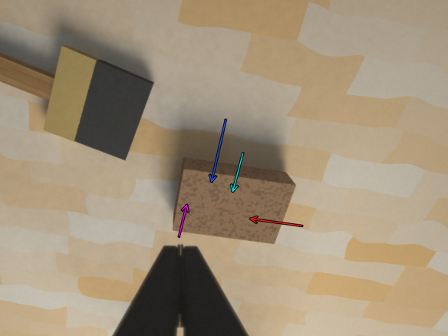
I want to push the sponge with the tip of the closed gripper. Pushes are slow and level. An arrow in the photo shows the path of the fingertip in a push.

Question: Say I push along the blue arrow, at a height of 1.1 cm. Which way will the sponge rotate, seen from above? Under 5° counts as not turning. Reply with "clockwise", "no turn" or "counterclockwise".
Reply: counterclockwise
